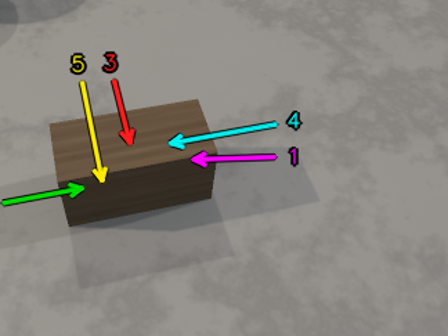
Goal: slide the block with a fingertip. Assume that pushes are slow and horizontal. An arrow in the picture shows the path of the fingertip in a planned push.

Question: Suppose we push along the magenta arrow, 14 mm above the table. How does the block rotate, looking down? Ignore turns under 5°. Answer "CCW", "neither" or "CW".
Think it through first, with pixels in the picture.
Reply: The push goes from [274, 157] to [193, 159].
In the picture, it goes mostly left.
The center of mass is at [133, 162].
The push's line passes through the center of mass.
Pushing left, through the center of mass, slides it with almost no turn.
Answer: neither
